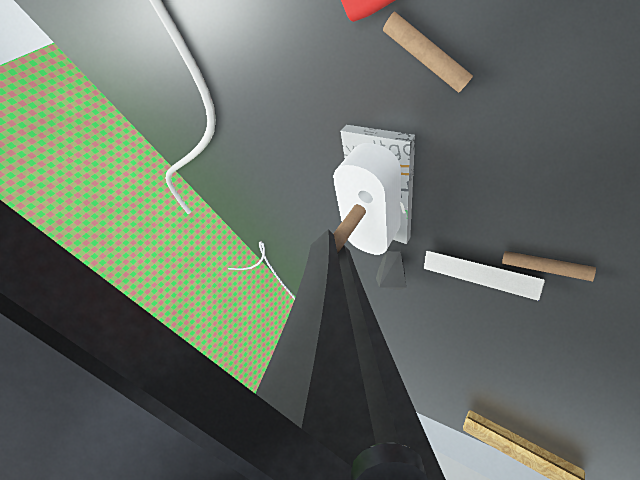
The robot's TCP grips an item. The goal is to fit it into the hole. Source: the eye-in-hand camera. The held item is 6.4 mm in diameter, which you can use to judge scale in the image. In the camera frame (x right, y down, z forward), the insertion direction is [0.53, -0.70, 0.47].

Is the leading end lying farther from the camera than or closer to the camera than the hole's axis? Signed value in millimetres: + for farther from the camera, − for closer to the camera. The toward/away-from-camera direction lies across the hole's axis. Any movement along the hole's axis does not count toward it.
-4

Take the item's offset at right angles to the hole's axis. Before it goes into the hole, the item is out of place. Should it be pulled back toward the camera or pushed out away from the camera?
Pushed out

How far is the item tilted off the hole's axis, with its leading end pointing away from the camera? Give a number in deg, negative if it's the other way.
0

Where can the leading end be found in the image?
[359, 209]

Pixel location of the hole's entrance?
[365, 197]

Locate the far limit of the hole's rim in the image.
[362, 201]

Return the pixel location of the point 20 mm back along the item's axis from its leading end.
[337, 240]

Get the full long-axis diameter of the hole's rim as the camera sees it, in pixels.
16 px

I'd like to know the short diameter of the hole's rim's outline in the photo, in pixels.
11 px

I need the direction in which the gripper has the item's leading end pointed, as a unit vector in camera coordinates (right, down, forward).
[0.53, -0.70, 0.47]

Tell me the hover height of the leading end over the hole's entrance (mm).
11 mm

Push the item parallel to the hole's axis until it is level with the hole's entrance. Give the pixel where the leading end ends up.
[370, 194]
